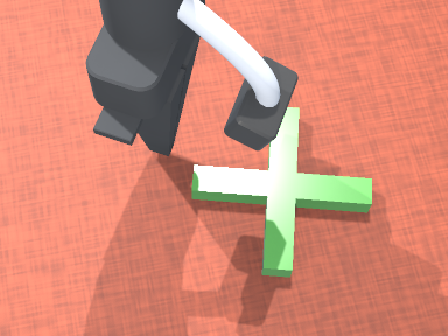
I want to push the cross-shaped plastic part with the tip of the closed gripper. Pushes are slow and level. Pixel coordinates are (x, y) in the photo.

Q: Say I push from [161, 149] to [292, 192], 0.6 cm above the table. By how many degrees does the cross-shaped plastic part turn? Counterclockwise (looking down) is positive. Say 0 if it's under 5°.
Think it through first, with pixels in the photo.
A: In the photo, it goes mostly right.
The center of mass is at [281, 189].
The push's line passes through the center of mass.
Pushing right, through the center of mass, slides it with almost no turn.
Answer: 0
